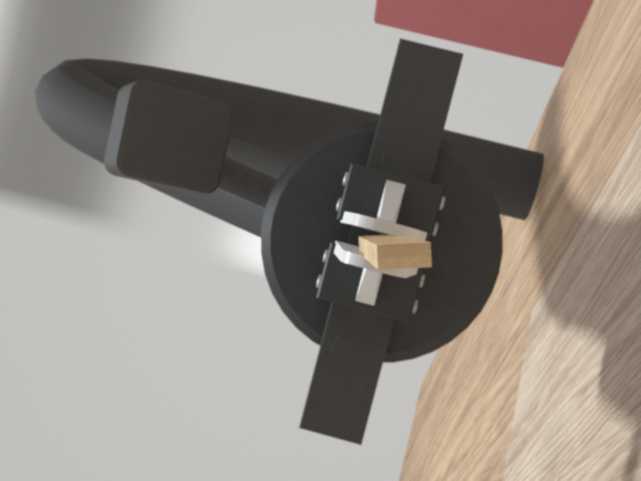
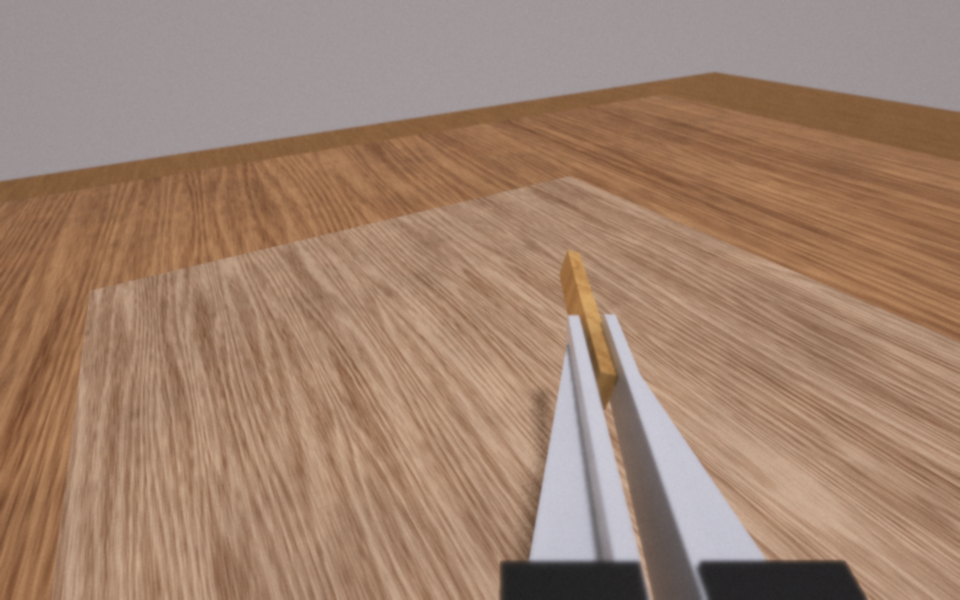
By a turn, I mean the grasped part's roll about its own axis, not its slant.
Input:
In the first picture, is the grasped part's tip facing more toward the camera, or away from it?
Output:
toward
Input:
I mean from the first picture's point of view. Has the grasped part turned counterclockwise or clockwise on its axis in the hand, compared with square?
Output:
counterclockwise
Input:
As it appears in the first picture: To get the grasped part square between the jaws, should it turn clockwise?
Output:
yes
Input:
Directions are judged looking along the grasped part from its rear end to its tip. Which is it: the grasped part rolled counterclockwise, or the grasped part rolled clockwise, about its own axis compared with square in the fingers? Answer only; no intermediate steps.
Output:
clockwise
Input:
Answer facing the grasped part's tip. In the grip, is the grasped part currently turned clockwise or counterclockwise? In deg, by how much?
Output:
counterclockwise, 17 degrees
